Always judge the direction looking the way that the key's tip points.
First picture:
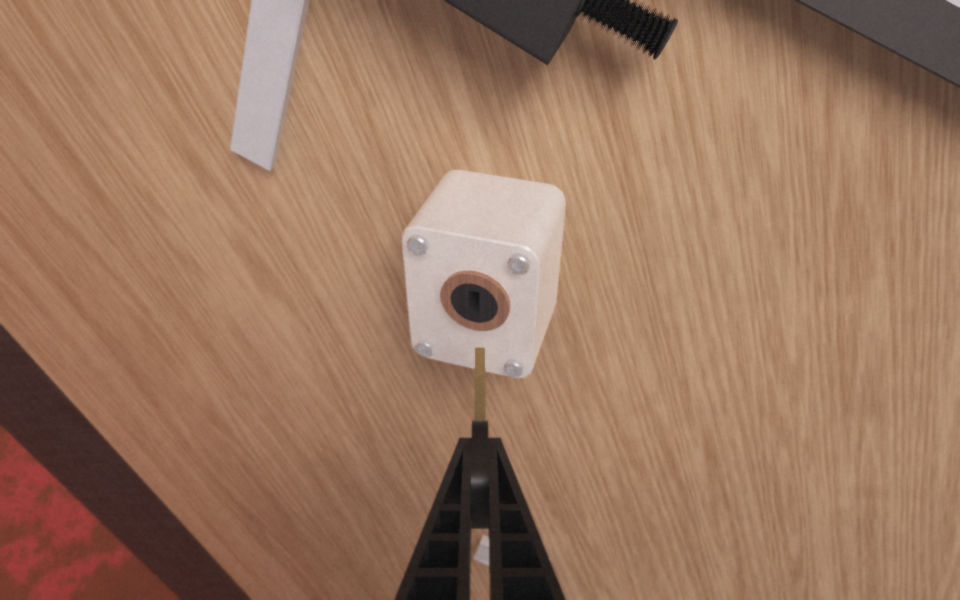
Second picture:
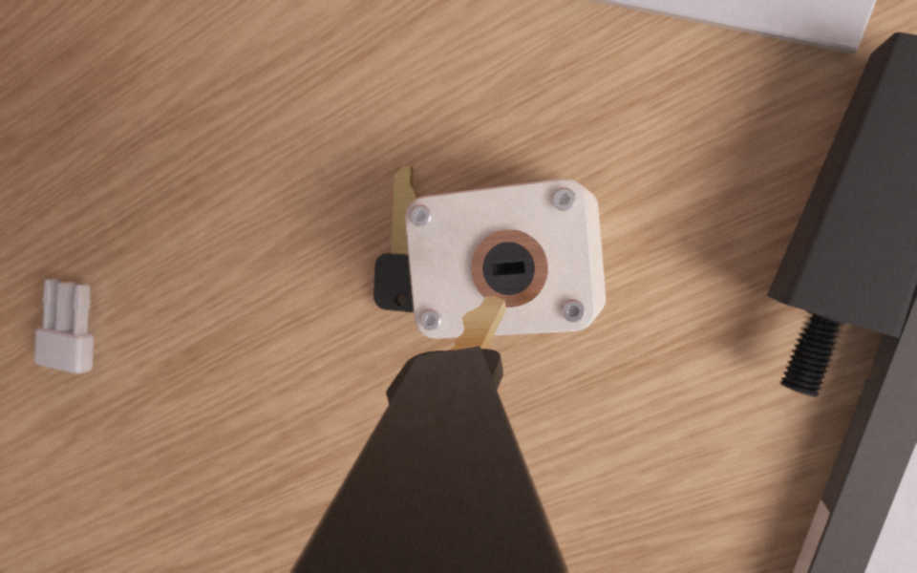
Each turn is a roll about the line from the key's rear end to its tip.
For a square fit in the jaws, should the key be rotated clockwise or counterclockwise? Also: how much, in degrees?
0°
